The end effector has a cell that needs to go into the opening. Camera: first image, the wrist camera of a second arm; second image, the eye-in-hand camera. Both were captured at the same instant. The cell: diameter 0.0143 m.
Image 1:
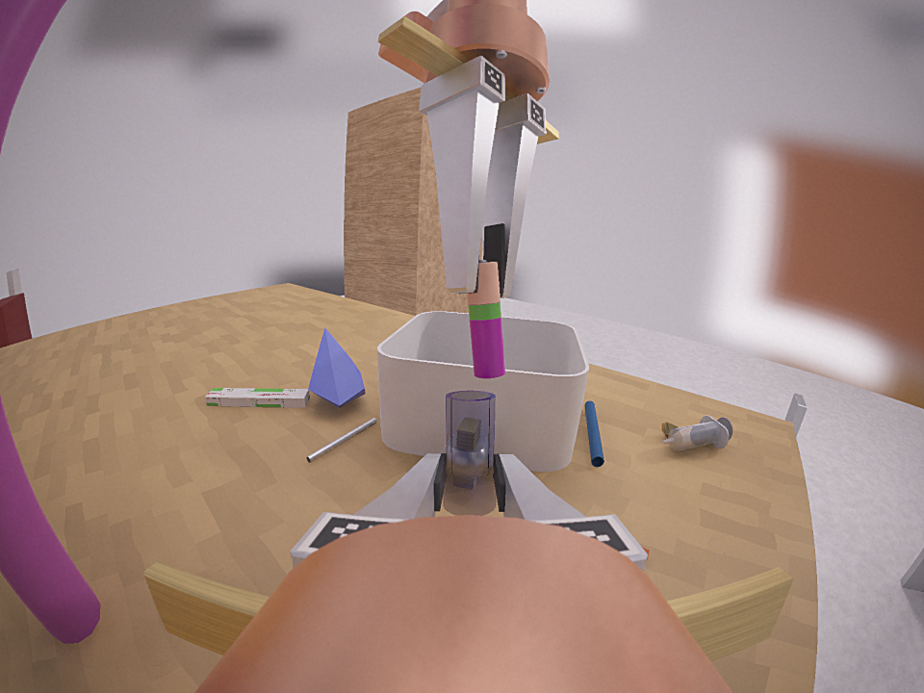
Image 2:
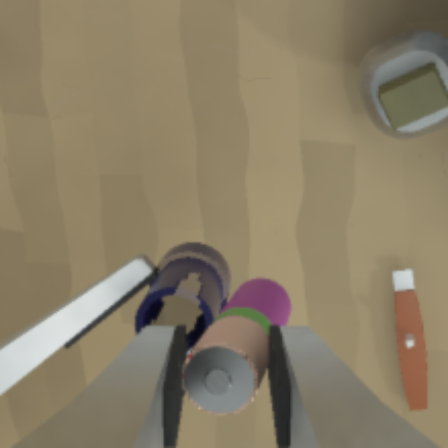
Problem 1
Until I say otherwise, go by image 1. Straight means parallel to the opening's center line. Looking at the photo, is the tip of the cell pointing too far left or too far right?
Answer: It's pointing too far right.

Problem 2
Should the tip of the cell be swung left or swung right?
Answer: It should be swung left.

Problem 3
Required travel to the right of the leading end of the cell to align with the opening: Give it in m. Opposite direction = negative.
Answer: -0.0081

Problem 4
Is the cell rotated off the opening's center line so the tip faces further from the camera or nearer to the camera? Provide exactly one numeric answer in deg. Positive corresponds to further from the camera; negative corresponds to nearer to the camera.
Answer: 6

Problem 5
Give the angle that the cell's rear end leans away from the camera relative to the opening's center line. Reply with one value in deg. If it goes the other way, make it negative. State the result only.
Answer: -6

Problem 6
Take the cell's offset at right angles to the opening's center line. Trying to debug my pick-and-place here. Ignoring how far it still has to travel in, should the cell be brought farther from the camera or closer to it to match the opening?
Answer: Closer

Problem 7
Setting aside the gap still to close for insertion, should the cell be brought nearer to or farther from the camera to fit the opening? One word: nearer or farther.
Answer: nearer
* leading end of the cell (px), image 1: (489, 374)
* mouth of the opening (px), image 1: (470, 395)
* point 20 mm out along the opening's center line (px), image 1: (470, 345)
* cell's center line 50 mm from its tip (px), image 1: (480, 263)
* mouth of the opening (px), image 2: (174, 325)
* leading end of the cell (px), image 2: (261, 306)
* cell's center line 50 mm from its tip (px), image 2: (218, 380)
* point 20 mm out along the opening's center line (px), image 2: (163, 351)
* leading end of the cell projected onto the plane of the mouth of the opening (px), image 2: (261, 300)
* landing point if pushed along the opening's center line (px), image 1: (489, 385)
